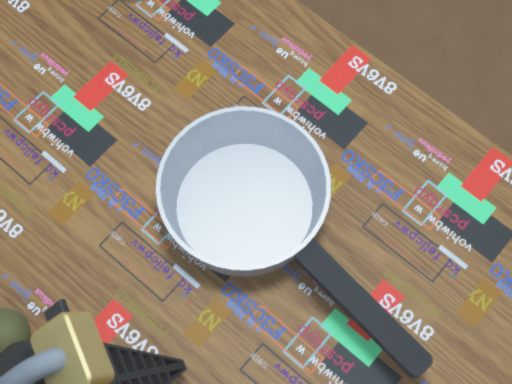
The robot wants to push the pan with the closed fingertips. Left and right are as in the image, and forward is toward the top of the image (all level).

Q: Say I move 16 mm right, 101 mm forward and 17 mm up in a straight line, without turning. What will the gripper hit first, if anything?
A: The pan
